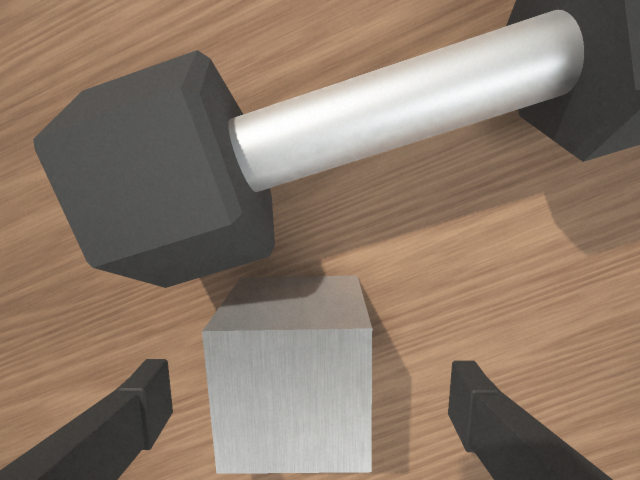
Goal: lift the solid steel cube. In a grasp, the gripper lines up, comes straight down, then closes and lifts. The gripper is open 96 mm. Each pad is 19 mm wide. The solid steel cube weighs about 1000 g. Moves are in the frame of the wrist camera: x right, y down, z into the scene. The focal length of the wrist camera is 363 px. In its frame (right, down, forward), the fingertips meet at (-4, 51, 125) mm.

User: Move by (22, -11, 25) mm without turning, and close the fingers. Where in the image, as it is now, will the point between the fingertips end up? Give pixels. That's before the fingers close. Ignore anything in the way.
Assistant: (364, 337)

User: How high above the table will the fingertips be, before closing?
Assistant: 11 mm

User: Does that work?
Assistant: No

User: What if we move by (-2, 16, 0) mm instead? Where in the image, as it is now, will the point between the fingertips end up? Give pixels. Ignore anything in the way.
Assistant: (304, 432)

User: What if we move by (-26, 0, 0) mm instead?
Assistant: (232, 387)

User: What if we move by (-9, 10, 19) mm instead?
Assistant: (288, 392)

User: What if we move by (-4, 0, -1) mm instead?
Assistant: (299, 388)

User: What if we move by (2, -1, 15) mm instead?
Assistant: (316, 369)

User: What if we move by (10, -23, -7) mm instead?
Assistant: (339, 325)
